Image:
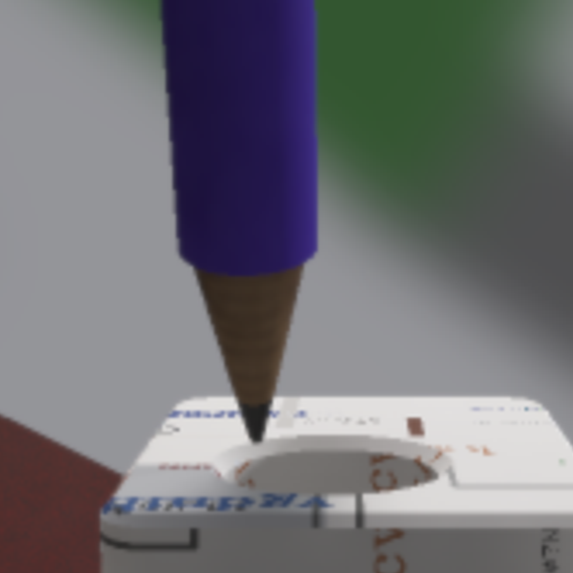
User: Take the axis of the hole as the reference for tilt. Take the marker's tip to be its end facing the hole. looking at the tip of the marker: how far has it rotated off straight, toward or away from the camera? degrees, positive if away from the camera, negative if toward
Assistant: +18°
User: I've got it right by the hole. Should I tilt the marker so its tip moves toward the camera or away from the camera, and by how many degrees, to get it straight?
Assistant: Tip toward the camera, 18°
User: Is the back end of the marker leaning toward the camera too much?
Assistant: Yes
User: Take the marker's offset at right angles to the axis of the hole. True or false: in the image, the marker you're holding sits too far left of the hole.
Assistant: True
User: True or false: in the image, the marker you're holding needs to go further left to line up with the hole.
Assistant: False
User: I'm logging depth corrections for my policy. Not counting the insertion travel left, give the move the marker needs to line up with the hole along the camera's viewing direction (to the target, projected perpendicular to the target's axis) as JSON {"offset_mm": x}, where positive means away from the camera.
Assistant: {"offset_mm": -2.8}
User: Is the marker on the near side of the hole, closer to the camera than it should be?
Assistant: No
